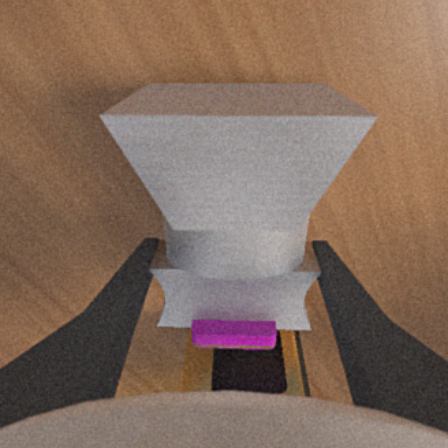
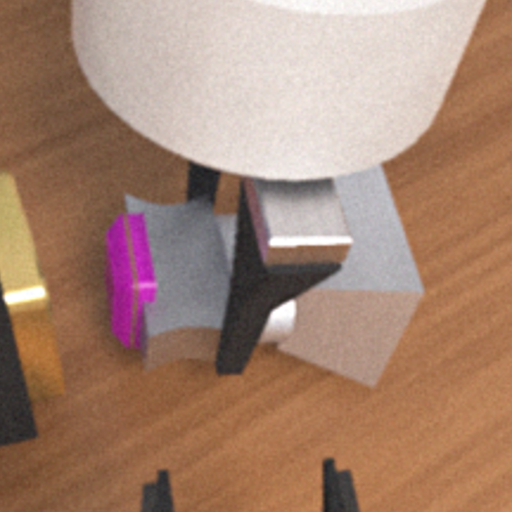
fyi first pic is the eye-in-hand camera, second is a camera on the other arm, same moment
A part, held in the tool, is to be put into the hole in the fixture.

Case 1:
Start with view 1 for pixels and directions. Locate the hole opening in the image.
(247, 360)
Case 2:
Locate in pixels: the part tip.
(233, 324)
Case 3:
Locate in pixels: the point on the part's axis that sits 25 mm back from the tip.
(234, 265)
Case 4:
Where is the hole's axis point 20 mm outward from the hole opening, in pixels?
(240, 324)
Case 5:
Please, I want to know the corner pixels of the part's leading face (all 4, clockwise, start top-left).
(208, 304), (259, 305), (263, 348), (203, 347)
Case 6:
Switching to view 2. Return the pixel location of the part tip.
(109, 283)
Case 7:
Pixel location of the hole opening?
(42, 300)
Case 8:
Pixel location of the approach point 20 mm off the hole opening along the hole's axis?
(119, 284)
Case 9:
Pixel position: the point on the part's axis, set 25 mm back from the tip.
(204, 279)
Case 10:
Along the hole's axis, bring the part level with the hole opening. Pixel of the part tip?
(41, 297)
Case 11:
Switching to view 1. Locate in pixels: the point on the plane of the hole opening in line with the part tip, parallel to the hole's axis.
(240, 356)
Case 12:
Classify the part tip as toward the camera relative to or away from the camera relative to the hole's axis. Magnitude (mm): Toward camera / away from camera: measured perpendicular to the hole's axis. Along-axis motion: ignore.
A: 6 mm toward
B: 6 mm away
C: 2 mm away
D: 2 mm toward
C
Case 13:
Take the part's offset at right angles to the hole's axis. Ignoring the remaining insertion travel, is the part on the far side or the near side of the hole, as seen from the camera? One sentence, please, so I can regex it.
It is on the far side.
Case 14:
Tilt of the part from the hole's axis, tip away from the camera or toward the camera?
Toward
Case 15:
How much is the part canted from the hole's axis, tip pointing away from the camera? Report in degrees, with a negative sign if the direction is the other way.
-3
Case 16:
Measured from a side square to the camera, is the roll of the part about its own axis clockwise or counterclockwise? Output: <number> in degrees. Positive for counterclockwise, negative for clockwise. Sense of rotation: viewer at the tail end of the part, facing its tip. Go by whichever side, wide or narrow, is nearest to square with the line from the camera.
0
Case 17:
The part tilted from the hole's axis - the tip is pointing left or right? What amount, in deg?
9° left
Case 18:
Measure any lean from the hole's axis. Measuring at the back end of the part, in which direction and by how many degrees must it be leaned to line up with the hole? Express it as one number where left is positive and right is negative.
+9°
